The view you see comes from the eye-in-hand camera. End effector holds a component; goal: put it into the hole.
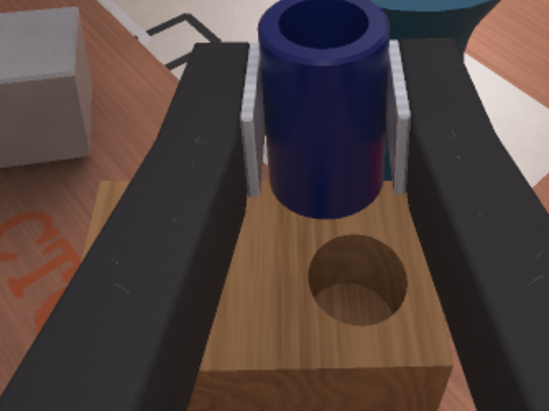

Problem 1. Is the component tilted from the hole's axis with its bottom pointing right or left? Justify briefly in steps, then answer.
Bottom at (326, 174)
20 mm back along its center line: (324, 76)
If it were straight, that would be at (335, 84)
The difference has a component of 12.5 px left
At about 6.83 px/mm, that's 12.5 / 6.83 = 1.8 mm
Its rear end leans asin(1.8 / 20) = 5° that way, so its bottom points right
=> right
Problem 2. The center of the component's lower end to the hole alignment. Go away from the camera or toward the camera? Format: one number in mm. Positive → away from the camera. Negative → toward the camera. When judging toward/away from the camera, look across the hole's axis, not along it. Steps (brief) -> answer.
Bottom at (326, 174), hole at (357, 277)
Gap along the axis ≈ 37.9 mm
Pushed straight in, it lands at (313, 300)
Its miss has a component of 30.2 px toward the camera
Scale that way ≈ 4.72 px/mm
Offset = 30.2 / 4.72 = 6.4 mm
=> 6.4
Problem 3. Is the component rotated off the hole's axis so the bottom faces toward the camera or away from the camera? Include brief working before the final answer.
Bottom at (326, 174)
20 mm back along its center line: (324, 76)
If it were straight, that would be at (335, 84)
The difference has a component of 7.5 px away from the camera
At about 4.77 px/mm, that's 7.5 / 4.77 = 1.6 mm
Its rear end leans asin(1.6 / 20) = 5° that way, so its bottom points toward the camera
=> toward
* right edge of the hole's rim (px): (407, 285)
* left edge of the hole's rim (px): (308, 269)
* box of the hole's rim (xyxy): [308, 234, 407, 325]
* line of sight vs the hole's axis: 32 degrees
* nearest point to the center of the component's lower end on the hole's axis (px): (378, 151)
